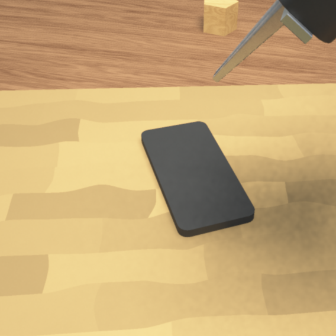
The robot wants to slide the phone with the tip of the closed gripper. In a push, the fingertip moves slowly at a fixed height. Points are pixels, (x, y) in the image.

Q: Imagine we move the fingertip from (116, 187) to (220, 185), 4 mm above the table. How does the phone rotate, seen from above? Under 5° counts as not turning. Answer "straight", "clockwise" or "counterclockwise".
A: counterclockwise
